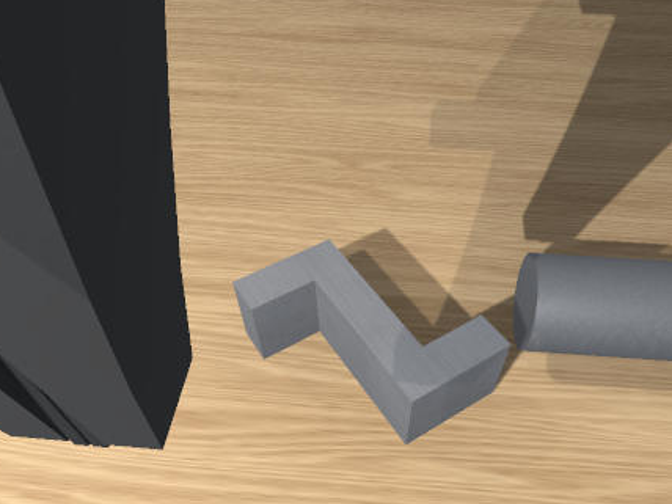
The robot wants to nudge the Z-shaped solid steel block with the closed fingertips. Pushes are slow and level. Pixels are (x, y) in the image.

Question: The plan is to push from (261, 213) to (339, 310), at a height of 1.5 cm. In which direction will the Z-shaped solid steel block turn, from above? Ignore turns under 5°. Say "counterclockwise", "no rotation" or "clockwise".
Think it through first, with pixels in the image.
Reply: In the image, it goes mostly down.
The center of mass is at (366, 338).
The push's line passes through the center of mass.
Pushing down, through the center of mass, slides it with almost no turn.
Answer: no rotation
